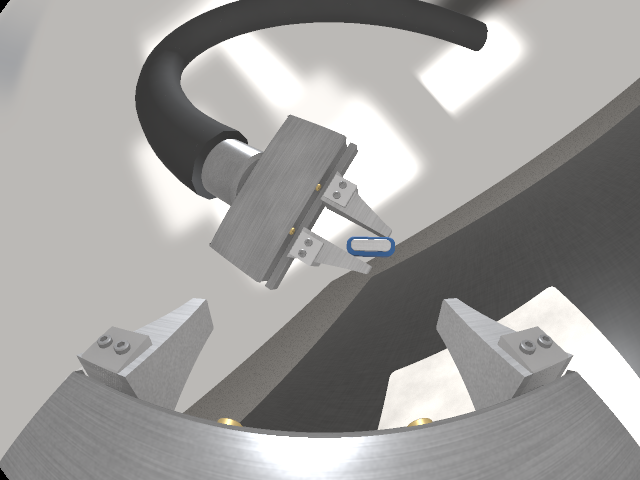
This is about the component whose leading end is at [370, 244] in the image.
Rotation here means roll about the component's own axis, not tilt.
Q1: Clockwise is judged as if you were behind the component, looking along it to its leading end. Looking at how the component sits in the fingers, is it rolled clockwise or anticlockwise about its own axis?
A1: clockwise

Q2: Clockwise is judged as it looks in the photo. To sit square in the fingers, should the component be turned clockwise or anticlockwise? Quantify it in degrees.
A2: clockwise, 28°

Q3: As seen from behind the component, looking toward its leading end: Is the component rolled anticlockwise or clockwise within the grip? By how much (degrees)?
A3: clockwise, 28°
